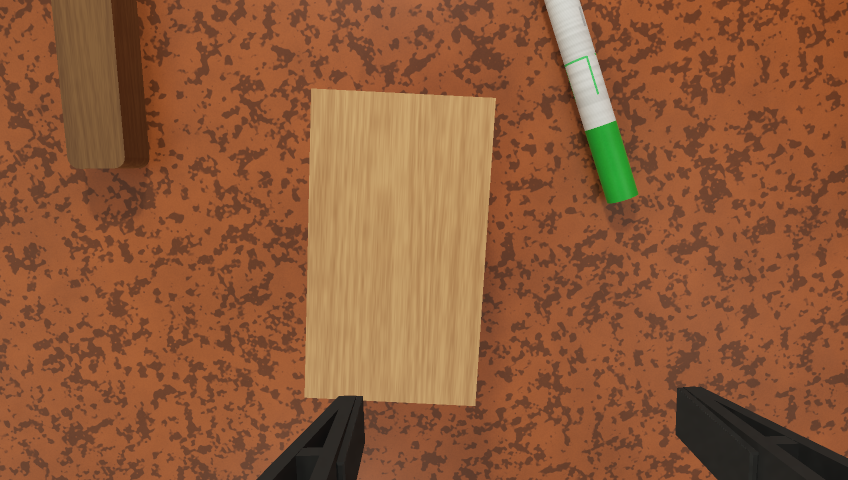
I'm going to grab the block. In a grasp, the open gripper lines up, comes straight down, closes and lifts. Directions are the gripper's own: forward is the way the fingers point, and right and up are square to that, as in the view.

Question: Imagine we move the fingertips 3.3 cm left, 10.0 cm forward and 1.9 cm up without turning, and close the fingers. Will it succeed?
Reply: Yes.
